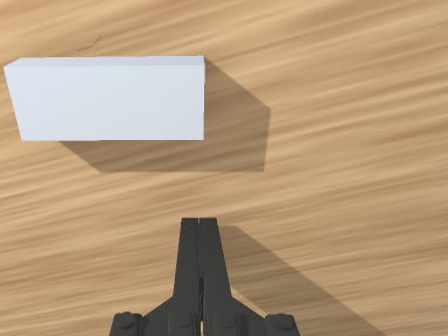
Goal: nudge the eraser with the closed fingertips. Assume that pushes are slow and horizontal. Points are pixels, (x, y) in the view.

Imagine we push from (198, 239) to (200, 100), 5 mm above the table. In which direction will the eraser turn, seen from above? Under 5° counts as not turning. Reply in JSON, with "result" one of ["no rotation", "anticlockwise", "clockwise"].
{"result": "anticlockwise"}
